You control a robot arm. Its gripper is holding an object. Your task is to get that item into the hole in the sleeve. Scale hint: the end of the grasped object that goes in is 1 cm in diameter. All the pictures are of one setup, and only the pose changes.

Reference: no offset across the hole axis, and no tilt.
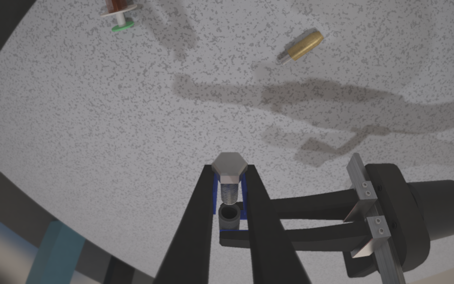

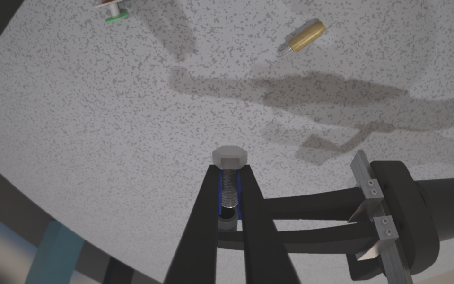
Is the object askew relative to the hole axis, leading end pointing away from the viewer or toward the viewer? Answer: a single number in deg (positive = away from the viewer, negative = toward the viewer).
-24.8
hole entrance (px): (226, 211)

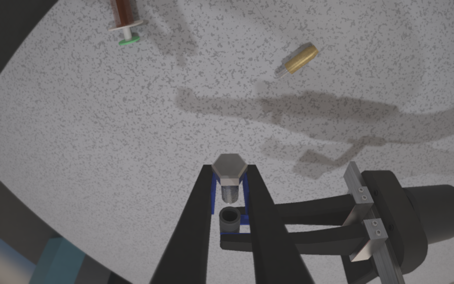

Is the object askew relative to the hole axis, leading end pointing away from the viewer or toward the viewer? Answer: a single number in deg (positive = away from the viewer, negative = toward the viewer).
8.5
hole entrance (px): (229, 214)

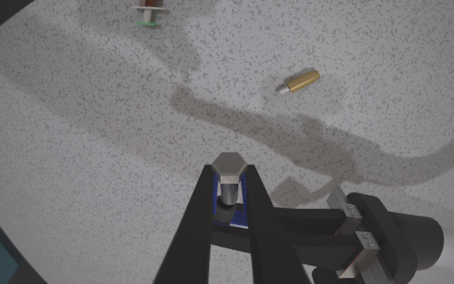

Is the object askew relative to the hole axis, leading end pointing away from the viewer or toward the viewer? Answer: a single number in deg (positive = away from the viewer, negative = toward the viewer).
19.5
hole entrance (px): (225, 202)

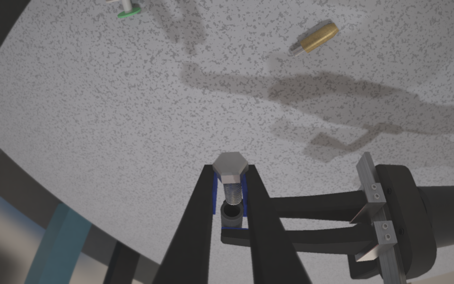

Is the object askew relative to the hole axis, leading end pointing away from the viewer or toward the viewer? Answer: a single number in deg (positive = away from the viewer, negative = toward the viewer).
-3.6
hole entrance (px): (232, 209)

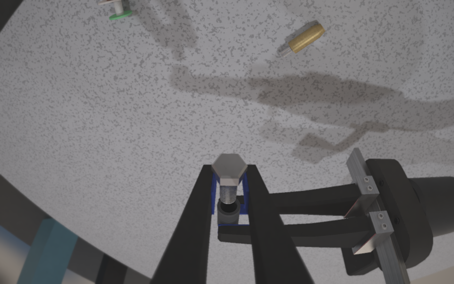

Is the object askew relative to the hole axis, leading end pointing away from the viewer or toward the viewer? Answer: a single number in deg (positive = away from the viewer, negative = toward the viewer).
3.7
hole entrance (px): (228, 205)

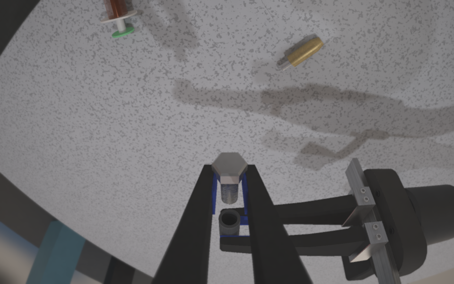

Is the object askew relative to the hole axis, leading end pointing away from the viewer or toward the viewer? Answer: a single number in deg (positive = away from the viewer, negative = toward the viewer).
0.4
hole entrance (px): (229, 218)

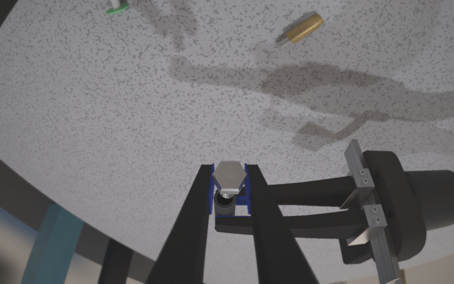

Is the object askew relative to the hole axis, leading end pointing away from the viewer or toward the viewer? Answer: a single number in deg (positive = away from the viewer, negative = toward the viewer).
17.3
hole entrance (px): (224, 197)
